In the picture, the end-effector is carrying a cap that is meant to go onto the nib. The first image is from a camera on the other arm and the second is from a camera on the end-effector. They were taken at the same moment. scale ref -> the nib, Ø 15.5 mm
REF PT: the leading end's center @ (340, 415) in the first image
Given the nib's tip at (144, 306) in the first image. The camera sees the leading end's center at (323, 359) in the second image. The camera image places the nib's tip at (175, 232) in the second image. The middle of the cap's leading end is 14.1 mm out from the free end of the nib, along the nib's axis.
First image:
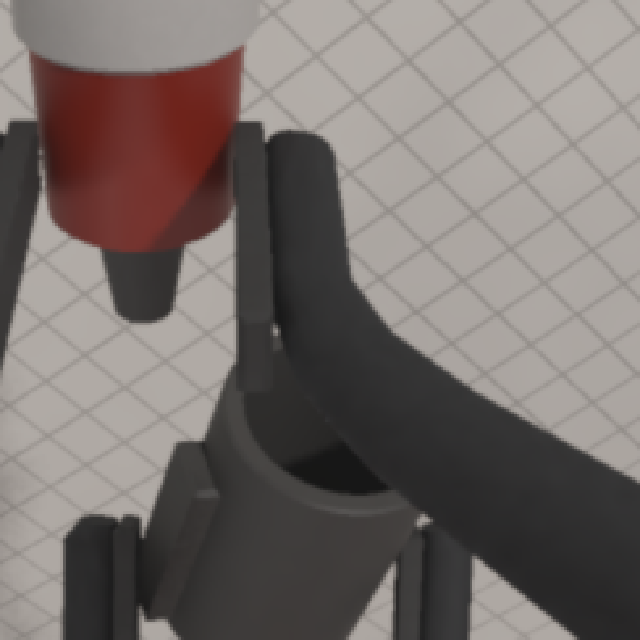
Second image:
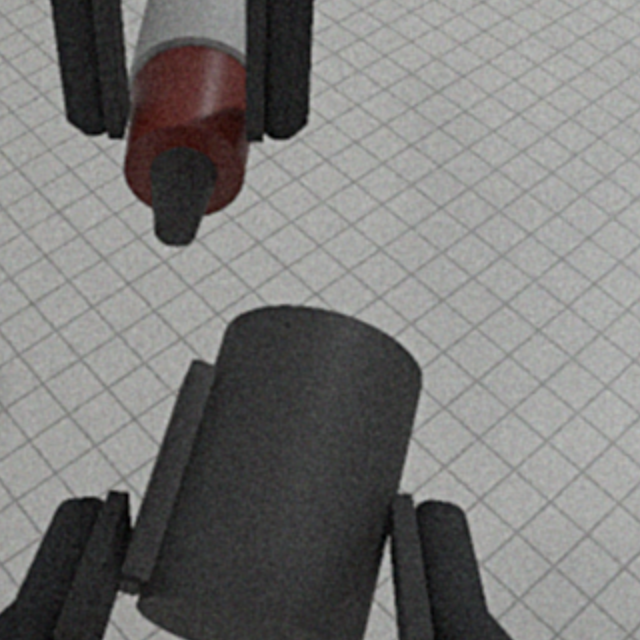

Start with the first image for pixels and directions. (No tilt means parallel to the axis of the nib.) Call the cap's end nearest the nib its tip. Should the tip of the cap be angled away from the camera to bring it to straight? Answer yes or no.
yes
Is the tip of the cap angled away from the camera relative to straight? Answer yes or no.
no
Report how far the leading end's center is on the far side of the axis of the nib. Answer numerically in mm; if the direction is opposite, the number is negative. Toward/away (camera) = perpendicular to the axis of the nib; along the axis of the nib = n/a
4
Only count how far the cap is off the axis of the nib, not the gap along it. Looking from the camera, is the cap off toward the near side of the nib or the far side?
Far side
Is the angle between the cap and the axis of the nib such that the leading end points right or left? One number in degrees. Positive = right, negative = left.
13
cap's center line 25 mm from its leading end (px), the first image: (268, 568)
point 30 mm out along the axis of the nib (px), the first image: (154, 573)
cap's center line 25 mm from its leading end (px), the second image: (258, 593)
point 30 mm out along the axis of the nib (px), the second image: (143, 465)
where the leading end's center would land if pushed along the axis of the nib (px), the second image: (323, 260)
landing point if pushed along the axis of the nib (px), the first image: (347, 281)
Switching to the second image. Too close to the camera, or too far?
Too far.
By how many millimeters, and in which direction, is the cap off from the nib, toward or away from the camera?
3 mm away from the camera
